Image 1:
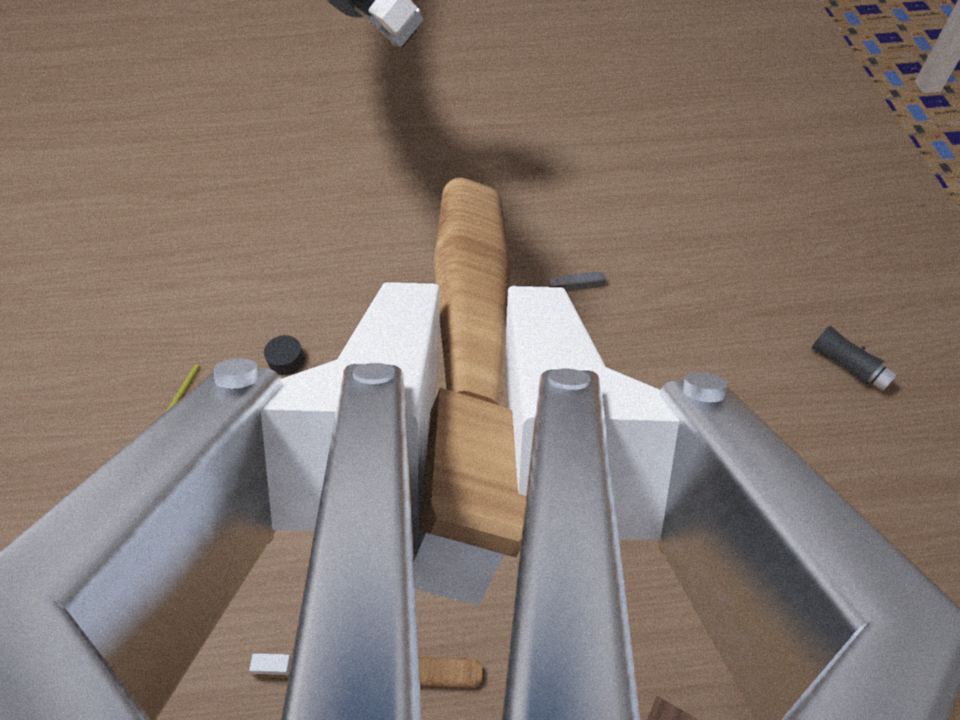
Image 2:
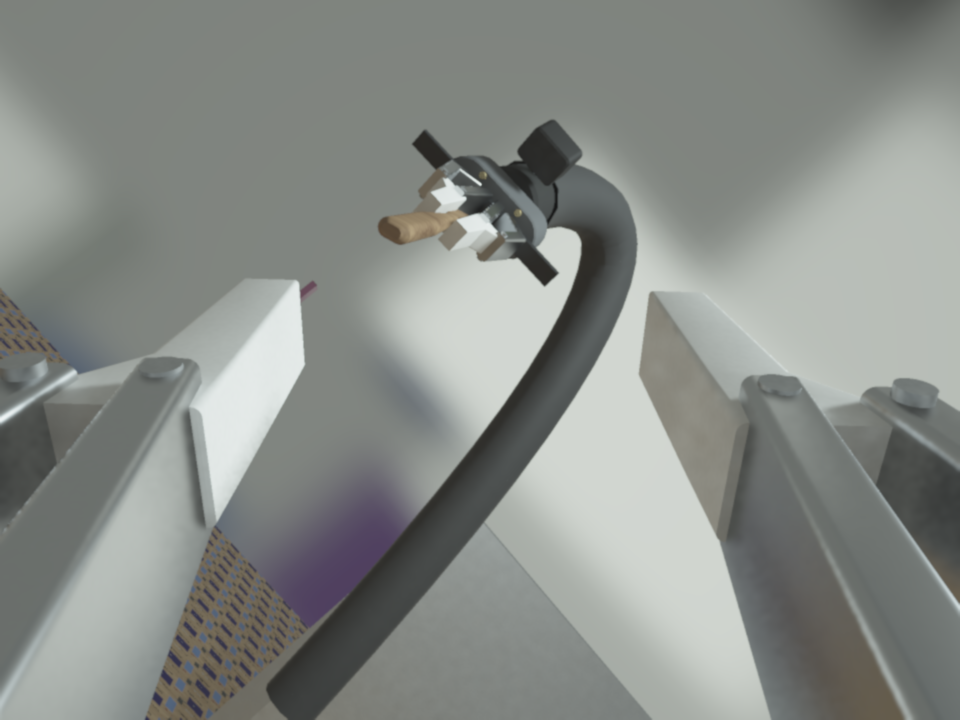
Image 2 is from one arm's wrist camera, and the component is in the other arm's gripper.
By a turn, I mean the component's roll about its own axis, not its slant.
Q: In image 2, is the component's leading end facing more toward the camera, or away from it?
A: Toward
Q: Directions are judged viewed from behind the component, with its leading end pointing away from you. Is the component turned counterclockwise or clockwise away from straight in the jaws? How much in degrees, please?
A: Clockwise, 19 degrees
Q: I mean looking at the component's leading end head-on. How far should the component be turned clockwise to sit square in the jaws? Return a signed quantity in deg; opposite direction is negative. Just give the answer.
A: 19
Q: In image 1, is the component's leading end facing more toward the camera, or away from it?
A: Away
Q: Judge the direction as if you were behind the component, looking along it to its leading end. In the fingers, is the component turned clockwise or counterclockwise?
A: Clockwise
